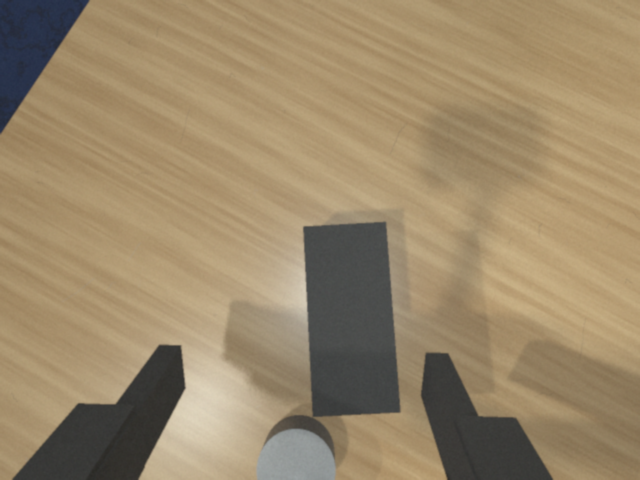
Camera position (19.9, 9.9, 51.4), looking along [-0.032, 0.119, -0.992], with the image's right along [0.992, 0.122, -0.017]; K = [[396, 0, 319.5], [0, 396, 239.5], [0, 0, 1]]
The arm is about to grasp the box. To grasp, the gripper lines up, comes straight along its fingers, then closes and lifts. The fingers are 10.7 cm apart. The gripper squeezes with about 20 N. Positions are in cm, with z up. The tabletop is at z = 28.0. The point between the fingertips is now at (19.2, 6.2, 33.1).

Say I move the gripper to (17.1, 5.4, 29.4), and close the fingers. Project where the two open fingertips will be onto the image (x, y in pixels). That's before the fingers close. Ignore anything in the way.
(167, 362) and (365, 368)

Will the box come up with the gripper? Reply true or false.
false

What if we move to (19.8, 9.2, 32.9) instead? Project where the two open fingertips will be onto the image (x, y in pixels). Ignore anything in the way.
(208, 300) and (440, 306)

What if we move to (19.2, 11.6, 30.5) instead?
(218, 252) and (420, 257)

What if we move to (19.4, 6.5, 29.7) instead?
(210, 347) and (410, 353)

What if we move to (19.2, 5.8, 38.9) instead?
(112, 417) and (468, 429)

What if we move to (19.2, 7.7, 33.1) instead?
(189, 332) and (425, 339)

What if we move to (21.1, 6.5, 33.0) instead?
(227, 363) and (466, 371)

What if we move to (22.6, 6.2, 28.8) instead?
(271, 358) and (465, 364)
